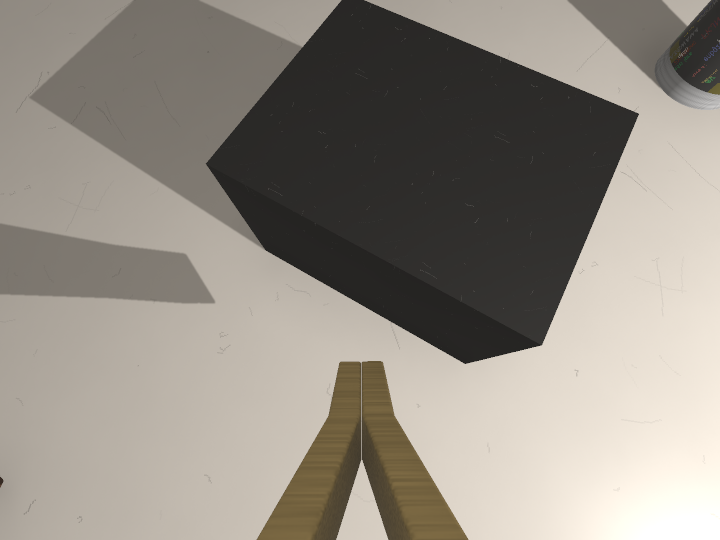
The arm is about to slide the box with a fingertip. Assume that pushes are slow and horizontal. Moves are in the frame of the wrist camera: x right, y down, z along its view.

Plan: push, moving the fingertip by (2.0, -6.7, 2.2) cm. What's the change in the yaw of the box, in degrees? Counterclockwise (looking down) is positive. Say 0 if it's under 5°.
0
